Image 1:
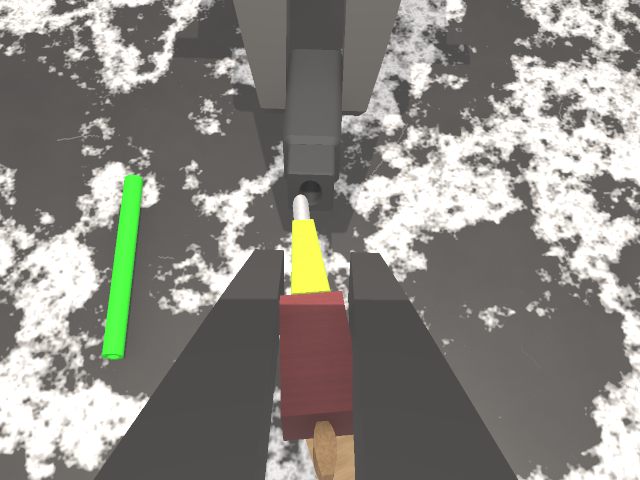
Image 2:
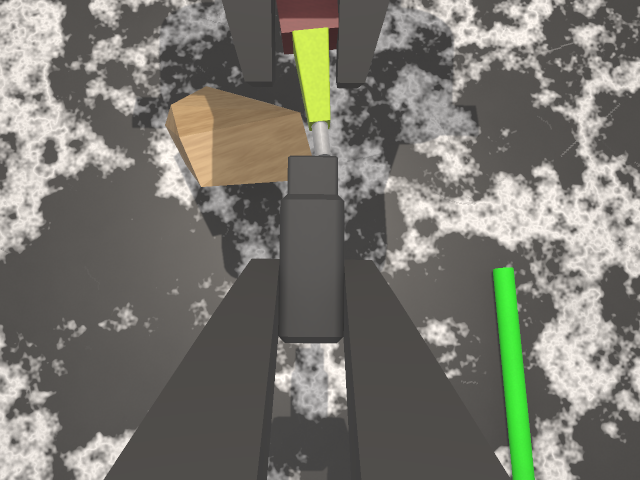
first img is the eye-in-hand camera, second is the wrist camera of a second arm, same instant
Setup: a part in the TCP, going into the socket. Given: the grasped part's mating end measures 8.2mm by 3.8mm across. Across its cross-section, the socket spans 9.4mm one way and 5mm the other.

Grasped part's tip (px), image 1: [300, 204]
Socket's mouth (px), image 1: [310, 193]
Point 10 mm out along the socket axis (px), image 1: [309, 228]
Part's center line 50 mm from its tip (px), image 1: [320, 406]
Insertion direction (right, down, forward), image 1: [0.02, -0.85, 0.52]
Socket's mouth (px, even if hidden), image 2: [313, 162]
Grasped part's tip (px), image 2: [323, 157]
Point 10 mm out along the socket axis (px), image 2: [313, 120]
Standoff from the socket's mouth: 1.8 mm
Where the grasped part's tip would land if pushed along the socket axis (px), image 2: [323, 164]
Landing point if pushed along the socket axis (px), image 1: [300, 198]
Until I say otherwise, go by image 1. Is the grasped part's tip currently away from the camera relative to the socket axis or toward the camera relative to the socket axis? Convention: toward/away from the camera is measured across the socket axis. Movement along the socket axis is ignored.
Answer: Away
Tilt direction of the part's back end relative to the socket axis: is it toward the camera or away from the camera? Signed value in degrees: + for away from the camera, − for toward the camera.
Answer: -2
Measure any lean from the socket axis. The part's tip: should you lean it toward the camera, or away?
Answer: toward
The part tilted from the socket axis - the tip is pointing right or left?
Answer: Left
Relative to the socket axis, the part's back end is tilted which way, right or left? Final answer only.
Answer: Right
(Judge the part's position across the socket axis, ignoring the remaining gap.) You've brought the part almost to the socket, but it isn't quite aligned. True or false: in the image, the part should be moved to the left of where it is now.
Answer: False
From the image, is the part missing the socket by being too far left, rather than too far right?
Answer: Yes
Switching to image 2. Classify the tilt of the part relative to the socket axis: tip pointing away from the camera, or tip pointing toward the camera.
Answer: Away
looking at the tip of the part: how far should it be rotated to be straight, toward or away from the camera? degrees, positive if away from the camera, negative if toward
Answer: -2°
